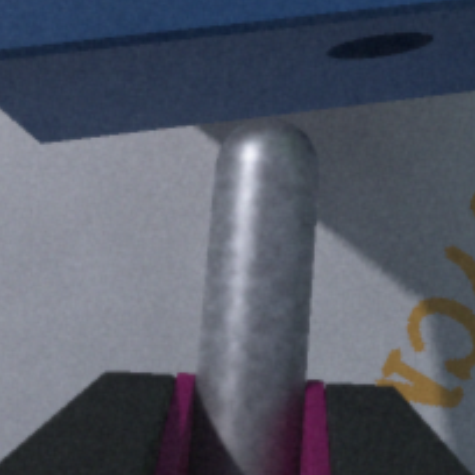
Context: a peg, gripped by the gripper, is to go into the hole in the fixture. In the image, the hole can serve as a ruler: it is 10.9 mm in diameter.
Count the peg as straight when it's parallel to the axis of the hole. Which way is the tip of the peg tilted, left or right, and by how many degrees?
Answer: Right, 11 degrees

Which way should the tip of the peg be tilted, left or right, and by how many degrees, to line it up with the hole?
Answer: Left, 11 degrees

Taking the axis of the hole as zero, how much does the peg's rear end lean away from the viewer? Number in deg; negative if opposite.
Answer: -1

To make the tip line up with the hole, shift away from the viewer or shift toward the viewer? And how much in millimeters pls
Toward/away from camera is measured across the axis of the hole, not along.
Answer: away, 6.6 mm

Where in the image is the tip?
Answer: [271, 119]

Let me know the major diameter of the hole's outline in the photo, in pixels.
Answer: 108 px

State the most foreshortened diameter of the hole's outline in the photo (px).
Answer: 22 px

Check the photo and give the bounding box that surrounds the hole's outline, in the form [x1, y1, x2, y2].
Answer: [326, 32, 433, 59]

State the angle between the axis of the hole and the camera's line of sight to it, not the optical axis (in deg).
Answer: 78°

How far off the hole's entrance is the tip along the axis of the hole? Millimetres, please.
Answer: 6.8 mm

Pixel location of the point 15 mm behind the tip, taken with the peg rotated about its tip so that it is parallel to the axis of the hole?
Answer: [290, 285]

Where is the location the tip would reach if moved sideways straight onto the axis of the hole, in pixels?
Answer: [389, 113]

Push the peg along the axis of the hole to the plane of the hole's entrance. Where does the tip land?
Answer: [263, 47]
